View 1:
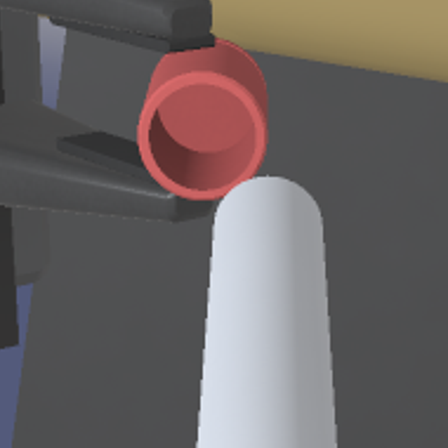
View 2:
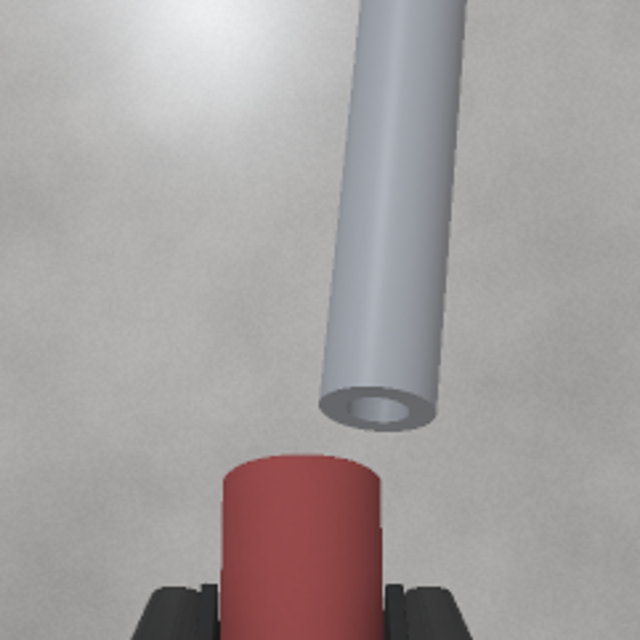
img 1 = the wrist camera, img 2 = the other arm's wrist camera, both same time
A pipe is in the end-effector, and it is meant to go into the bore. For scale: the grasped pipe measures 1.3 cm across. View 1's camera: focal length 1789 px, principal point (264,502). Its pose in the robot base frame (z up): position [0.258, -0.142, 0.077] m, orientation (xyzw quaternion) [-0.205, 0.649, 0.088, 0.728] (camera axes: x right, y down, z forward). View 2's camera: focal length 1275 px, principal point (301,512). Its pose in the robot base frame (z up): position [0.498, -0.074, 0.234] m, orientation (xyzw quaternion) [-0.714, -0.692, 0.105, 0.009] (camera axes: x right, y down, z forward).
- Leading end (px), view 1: (268,228)
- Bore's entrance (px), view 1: (202,137)
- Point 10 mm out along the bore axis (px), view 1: (199,157)
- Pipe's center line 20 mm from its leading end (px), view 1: (267,296)
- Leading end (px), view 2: (377,410)
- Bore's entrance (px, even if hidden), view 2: (301,480)
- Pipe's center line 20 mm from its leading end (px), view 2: (391,247)
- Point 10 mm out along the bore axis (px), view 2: (301,388)
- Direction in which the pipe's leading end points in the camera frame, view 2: [-0.10, 0.95, -0.30]
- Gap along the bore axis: 1.08 cm
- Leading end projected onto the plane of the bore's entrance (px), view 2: (379,504)
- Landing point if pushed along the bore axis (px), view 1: (268,204)
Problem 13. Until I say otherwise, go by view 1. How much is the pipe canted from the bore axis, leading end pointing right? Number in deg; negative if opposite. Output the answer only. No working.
0
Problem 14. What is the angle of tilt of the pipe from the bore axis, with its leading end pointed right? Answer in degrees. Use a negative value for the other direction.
0
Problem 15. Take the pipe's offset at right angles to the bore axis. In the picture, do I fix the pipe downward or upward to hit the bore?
Fix it upward in the picture.
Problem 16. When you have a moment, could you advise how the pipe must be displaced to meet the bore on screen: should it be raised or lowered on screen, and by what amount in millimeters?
Raised, 8.3 mm
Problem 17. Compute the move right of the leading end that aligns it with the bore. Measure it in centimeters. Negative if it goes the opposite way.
-0.80
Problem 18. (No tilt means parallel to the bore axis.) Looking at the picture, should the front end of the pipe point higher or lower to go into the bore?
lower
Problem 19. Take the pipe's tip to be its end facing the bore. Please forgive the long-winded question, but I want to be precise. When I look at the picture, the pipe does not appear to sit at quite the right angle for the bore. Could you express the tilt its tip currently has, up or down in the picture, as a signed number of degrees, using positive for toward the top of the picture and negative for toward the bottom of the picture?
+6°
